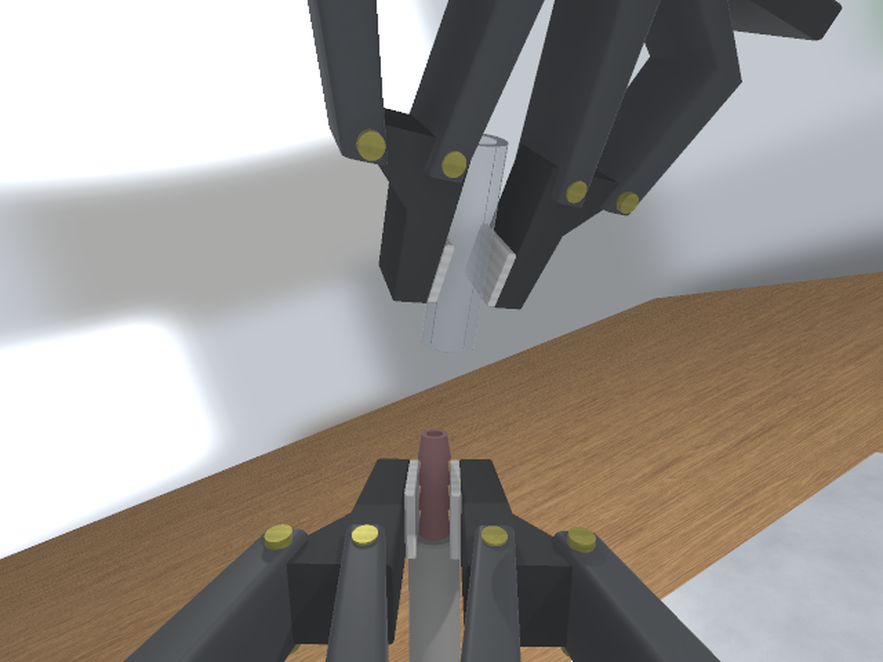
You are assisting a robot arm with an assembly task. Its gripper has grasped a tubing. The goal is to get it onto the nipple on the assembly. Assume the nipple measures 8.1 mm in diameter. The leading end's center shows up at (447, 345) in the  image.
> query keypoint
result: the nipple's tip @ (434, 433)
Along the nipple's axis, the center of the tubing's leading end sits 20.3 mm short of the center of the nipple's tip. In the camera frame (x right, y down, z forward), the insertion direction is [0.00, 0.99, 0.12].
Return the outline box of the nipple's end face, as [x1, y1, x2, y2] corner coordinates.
[421, 429, 447, 438]

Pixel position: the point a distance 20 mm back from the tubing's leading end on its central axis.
(459, 267)

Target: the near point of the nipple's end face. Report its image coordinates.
(434, 438)

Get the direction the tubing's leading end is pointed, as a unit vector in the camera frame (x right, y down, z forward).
[-0.14, 0.96, 0.23]

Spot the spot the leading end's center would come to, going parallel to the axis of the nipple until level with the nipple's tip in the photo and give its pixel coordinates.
(446, 422)

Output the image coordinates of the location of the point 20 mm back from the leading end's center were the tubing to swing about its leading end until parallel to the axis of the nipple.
(447, 266)

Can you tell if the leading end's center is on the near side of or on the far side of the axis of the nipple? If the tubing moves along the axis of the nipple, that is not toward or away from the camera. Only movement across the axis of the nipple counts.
Far side

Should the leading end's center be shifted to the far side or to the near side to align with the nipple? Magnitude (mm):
8.1 mm to the near side

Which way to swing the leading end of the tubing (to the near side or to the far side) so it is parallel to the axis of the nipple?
Near side

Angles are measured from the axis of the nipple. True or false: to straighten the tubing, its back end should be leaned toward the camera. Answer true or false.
false

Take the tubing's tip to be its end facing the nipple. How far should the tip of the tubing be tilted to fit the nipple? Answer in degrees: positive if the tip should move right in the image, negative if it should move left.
+8°

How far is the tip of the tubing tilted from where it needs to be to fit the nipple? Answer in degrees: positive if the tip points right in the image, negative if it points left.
-8°

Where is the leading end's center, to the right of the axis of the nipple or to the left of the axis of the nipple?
Right
